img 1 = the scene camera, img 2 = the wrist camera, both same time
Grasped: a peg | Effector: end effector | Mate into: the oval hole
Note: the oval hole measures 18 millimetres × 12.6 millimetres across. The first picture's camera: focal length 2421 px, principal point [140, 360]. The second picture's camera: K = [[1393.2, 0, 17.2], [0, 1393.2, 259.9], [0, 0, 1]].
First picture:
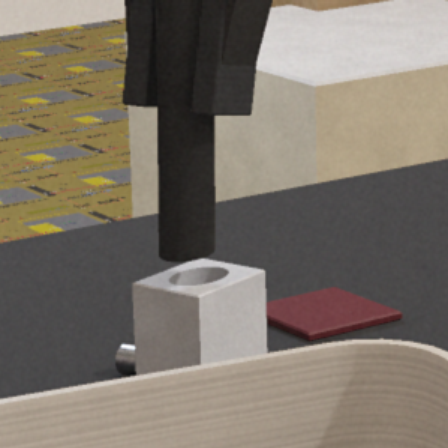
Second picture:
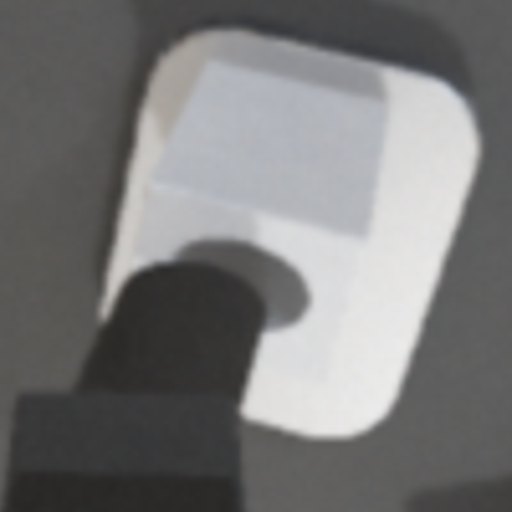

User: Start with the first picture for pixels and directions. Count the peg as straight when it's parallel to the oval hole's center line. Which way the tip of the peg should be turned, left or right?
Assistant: It should be turned to the right.
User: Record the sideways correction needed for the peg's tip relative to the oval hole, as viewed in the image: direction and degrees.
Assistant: Right, 2°
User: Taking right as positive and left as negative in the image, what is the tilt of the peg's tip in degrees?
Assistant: -2°
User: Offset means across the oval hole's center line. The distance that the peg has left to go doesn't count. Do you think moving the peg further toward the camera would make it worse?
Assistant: Yes
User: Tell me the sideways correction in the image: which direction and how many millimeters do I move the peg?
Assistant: Right, 2.7 mm
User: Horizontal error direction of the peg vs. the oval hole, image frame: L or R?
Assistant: L
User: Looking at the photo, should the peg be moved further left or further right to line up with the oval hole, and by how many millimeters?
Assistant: Further right, 2.7 mm
